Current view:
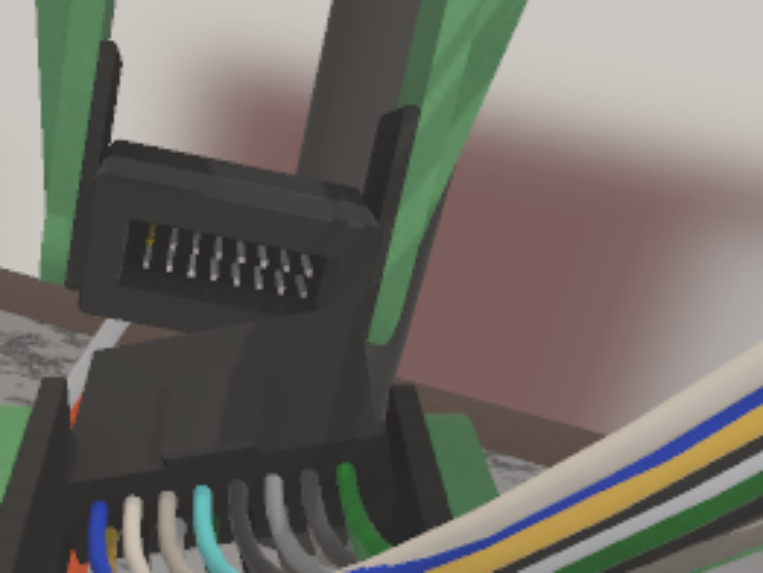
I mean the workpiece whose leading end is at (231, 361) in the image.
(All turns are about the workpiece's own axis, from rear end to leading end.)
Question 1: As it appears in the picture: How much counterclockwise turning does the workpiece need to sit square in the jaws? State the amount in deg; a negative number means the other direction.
-13

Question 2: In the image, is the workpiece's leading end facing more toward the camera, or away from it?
away
